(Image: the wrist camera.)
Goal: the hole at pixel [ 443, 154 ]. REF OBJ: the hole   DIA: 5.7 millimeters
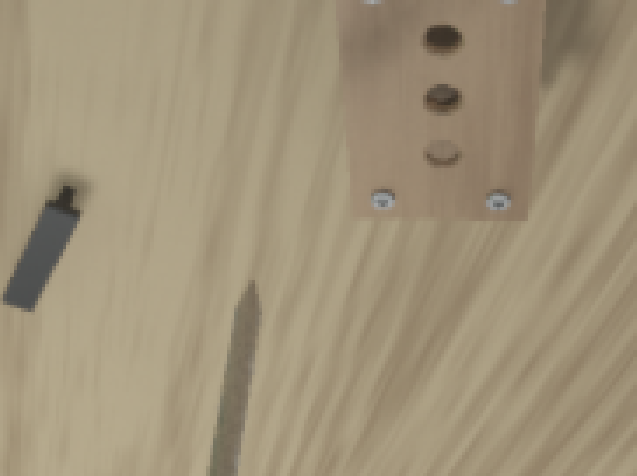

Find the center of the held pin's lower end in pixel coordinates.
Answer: (253, 280)
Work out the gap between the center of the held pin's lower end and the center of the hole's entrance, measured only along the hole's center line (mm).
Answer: 30.0
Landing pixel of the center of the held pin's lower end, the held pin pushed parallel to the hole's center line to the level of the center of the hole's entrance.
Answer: (271, 139)
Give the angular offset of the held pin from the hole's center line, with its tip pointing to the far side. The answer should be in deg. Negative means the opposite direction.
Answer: 2
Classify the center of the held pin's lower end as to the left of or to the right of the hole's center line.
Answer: Left
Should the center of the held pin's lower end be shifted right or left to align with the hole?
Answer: Right
